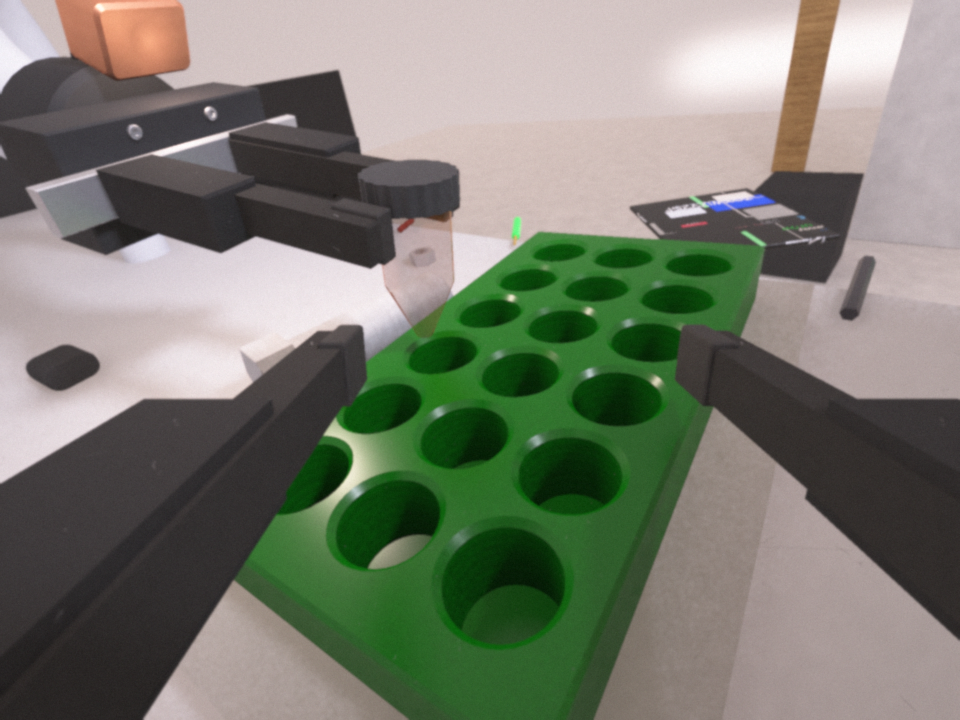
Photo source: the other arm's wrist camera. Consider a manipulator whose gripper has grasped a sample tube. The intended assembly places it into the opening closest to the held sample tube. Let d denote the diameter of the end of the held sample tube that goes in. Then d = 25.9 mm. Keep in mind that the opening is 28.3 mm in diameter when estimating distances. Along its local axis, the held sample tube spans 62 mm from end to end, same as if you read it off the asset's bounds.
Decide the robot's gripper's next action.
Swing the sample tube's rear end 6.9° left and 4.0° farther from the camera, pivoting on its tip. Move the sample tube 5 mm right and 3 mm closer to the camera. Then slide it straight in.
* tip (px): (424, 333)
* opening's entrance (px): (441, 350)
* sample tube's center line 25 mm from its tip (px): (419, 276)
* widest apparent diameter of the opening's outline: 70 px
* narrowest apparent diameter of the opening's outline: 36 px
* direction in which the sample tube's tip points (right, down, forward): [0.02, 0.81, 0.59]
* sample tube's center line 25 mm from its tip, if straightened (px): (410, 275)
